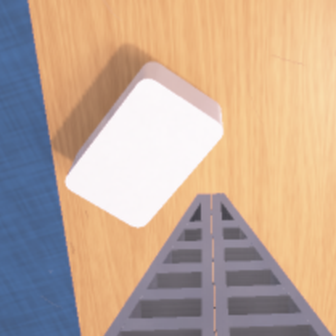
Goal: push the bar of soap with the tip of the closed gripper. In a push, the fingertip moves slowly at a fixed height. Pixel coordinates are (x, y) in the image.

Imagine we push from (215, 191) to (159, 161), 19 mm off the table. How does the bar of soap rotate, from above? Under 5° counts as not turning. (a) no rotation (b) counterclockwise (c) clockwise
a
